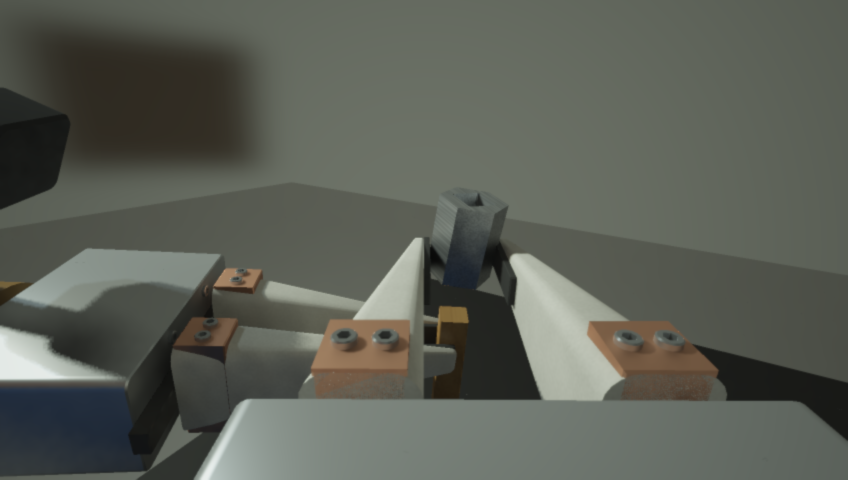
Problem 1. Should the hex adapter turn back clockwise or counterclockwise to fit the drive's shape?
clockwise
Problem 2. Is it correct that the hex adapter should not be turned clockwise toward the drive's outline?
No
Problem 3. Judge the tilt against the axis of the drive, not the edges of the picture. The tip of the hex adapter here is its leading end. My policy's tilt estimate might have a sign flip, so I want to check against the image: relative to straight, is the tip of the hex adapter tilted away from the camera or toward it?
The tip is tilted away from the camera.
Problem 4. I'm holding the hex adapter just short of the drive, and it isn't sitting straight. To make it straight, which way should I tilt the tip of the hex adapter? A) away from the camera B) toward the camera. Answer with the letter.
B
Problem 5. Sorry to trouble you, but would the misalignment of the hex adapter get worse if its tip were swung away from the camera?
Yes
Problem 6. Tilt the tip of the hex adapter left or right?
Right
